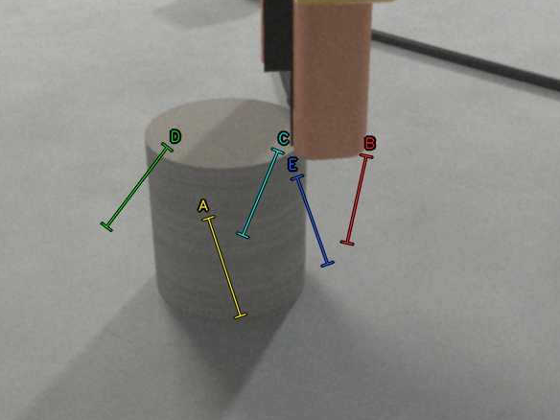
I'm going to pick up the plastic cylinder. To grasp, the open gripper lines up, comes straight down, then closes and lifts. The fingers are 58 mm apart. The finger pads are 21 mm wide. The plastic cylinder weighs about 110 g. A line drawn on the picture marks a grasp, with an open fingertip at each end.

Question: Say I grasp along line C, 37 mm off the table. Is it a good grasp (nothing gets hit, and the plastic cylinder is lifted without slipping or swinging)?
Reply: Yes
